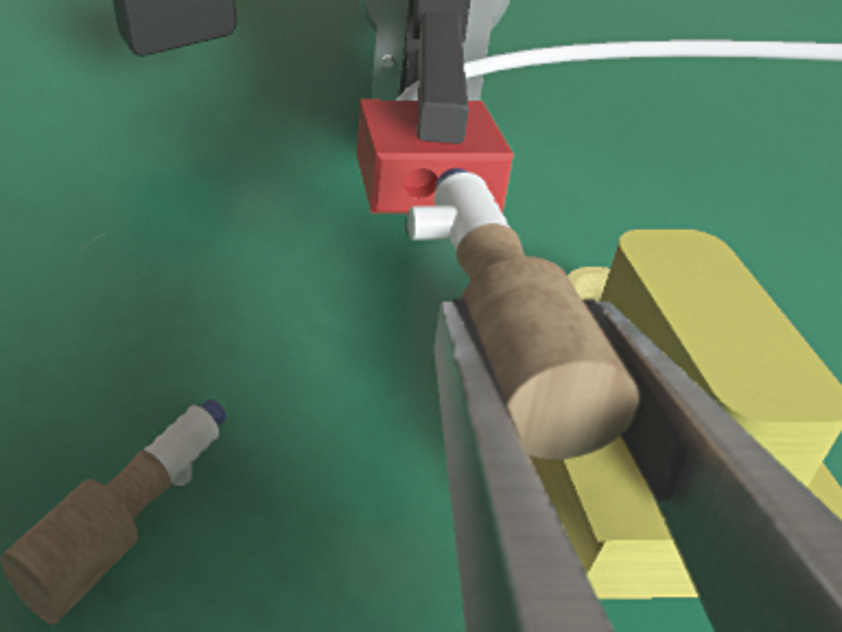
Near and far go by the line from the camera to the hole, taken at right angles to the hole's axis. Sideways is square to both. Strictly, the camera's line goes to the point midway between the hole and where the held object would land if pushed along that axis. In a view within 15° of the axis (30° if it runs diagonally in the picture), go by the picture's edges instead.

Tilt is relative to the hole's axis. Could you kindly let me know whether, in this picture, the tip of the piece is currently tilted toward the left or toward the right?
The tip is tilted toward the left.
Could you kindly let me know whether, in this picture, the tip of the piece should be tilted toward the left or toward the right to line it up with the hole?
The tip should be tilted toward the right.
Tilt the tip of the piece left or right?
Right
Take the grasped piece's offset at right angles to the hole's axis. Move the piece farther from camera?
Yes
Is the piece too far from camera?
No
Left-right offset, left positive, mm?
-7 mm
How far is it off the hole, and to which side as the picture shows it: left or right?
7 mm to the right
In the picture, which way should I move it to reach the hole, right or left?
left
